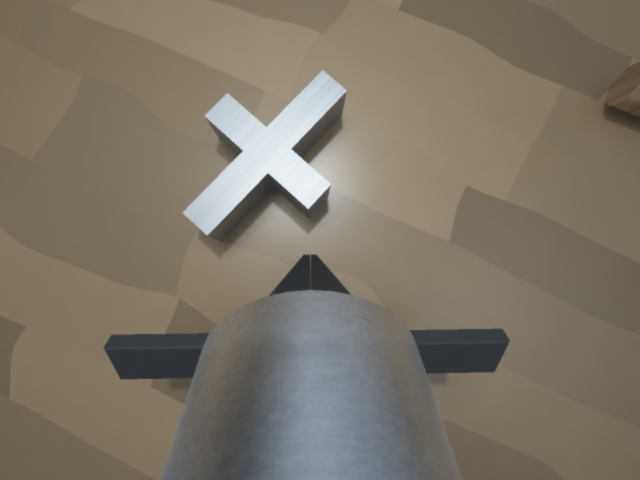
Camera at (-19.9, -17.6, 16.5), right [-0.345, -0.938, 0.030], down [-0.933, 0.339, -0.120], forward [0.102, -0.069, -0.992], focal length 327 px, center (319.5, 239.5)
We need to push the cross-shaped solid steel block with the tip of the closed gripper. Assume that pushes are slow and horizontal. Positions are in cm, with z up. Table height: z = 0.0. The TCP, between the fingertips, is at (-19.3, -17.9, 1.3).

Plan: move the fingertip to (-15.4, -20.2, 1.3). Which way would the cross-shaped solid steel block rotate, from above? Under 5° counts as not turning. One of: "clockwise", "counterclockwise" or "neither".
counterclockwise

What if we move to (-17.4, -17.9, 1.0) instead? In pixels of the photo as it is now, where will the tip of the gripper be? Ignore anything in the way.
(296, 227)
